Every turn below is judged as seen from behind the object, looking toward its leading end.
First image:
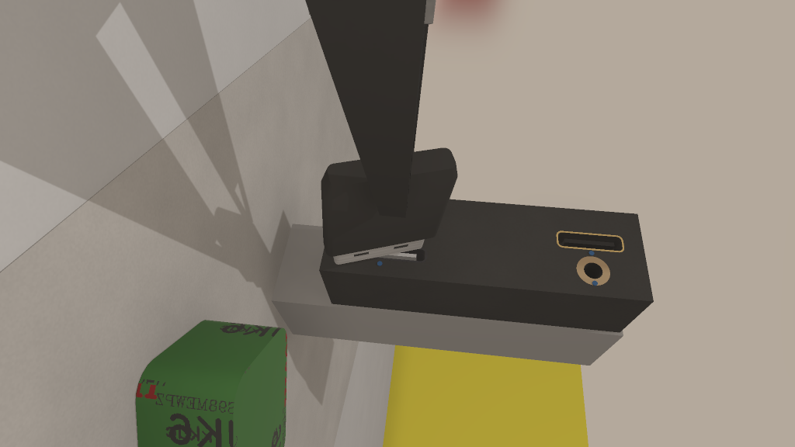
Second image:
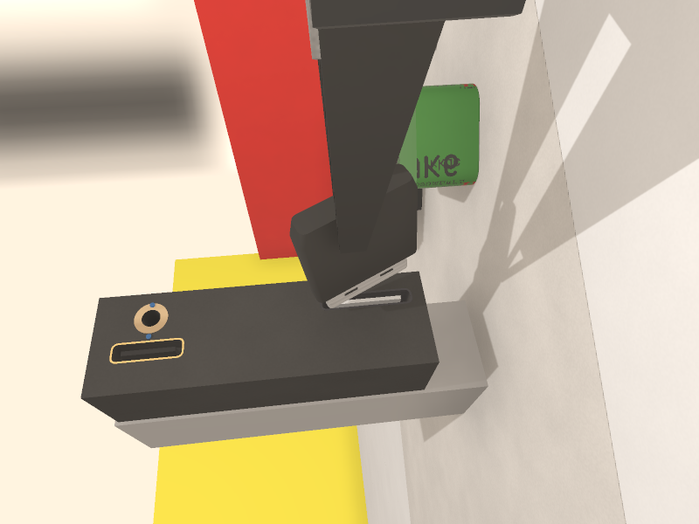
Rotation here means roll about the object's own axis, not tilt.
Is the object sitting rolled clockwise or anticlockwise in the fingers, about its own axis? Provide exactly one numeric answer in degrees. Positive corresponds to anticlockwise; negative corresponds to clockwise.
22

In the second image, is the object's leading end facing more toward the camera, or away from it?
away

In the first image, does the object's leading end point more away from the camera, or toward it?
away

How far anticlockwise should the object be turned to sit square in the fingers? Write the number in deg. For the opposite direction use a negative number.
-22
